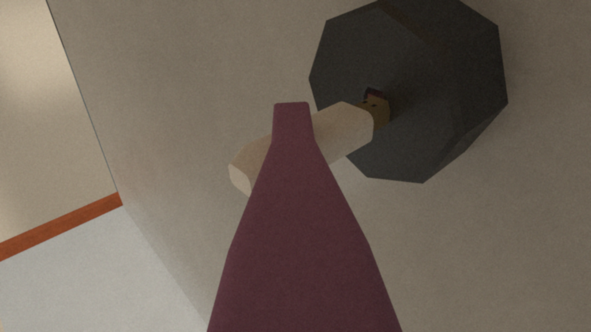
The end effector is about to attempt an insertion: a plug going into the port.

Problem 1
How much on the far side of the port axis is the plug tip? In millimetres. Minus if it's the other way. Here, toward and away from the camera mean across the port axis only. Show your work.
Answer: Tip at (379, 108), port at (373, 100)
Gap along the axis ≈ 0.1 mm
Pushed straight in, it lands at (380, 108)
Its miss has a component of 2.1 px towards the camera
Scale that way ≈ 2.39 px/mm
Offset = 2.1 / 2.39 = 0.9 mm
Answer: -0.9
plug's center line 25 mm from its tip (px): (324, 137)
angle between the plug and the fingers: 50°
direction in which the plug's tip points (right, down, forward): [0.75, -0.40, 0.53]
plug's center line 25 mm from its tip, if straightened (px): (324, 137)
